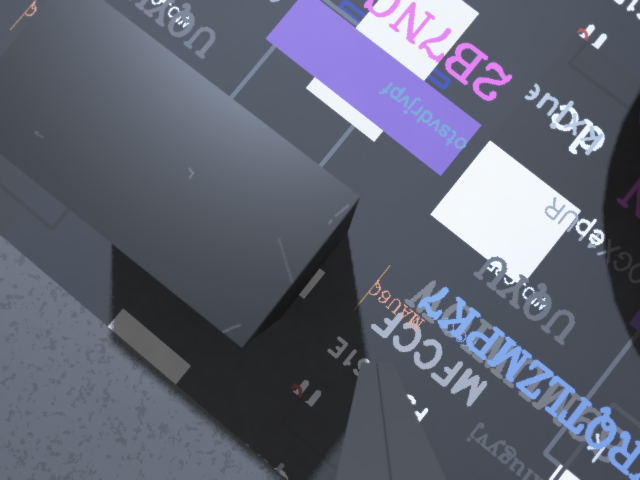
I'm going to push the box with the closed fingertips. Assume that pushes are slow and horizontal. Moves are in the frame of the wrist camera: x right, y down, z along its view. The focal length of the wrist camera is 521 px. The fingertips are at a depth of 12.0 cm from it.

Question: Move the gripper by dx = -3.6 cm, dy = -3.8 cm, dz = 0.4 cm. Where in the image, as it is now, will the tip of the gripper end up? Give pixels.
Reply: (222, 222)

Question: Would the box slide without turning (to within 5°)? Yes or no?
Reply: Yes
